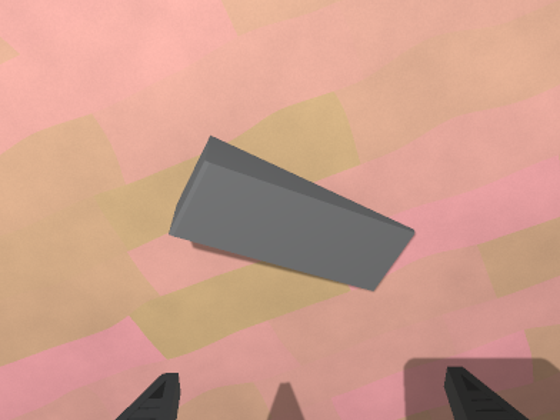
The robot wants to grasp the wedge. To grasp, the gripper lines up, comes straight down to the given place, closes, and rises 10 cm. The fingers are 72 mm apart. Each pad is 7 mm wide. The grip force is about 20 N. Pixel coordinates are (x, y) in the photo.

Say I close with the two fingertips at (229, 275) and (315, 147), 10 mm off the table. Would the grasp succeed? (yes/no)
yes
